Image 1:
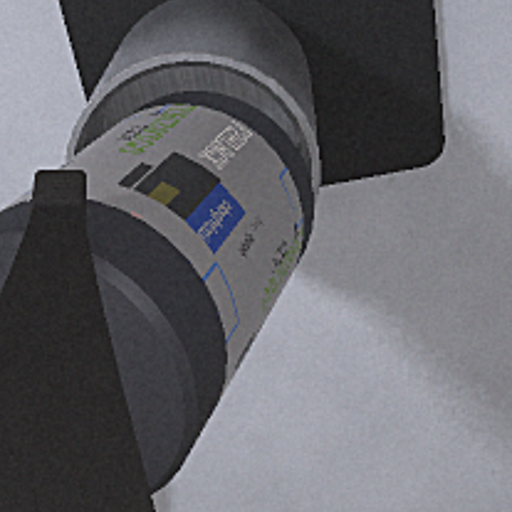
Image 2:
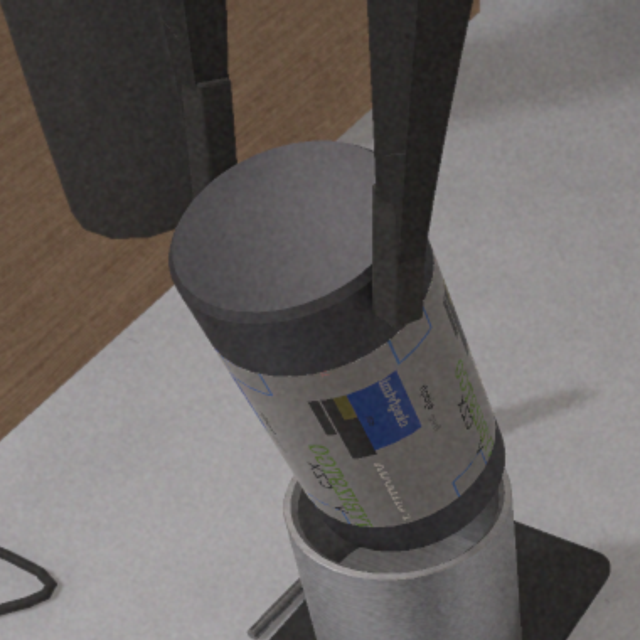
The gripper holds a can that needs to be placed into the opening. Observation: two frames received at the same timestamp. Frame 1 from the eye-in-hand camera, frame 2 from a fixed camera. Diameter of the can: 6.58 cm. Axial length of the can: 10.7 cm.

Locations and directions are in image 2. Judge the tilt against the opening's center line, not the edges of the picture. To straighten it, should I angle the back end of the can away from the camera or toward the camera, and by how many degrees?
Away from the camera, 8 degrees

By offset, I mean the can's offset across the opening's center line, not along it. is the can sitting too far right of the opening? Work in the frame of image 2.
yes

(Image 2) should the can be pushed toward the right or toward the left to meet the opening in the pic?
toward the left

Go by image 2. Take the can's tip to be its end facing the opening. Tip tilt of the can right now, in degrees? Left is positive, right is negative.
-12°

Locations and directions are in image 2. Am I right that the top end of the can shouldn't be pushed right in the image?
No
